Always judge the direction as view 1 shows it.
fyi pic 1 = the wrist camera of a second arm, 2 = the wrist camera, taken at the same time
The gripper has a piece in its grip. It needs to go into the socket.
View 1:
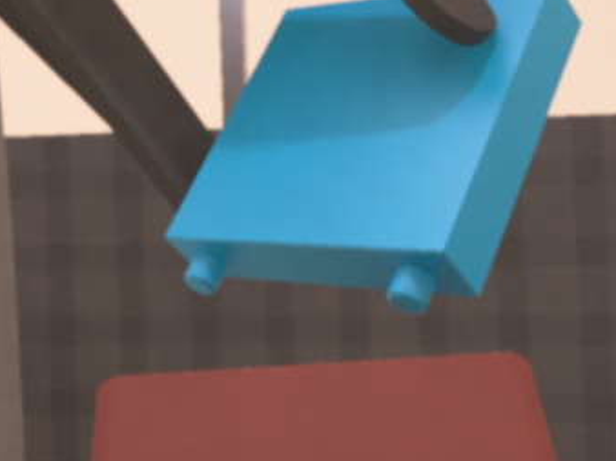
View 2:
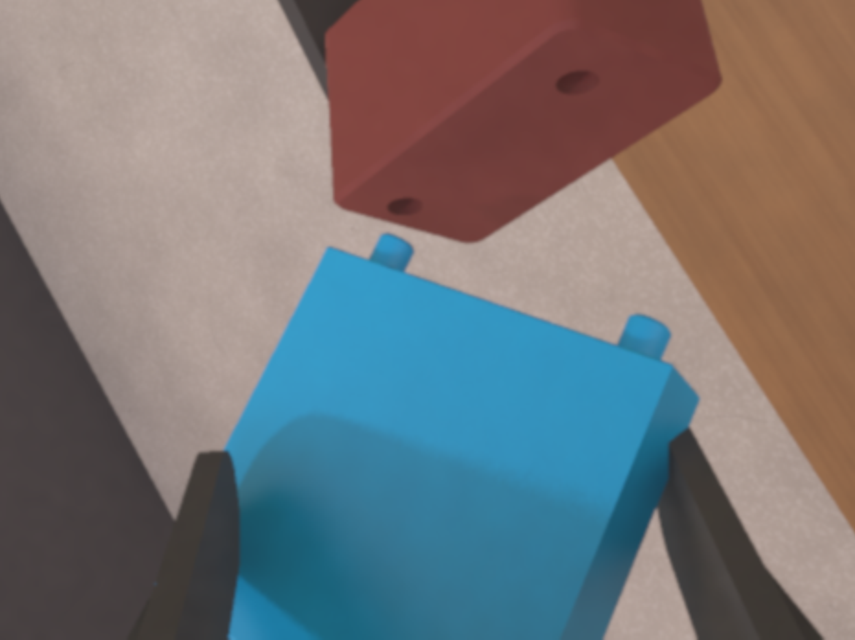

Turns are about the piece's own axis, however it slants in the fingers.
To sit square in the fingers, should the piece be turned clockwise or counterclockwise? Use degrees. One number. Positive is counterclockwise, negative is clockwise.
27.9
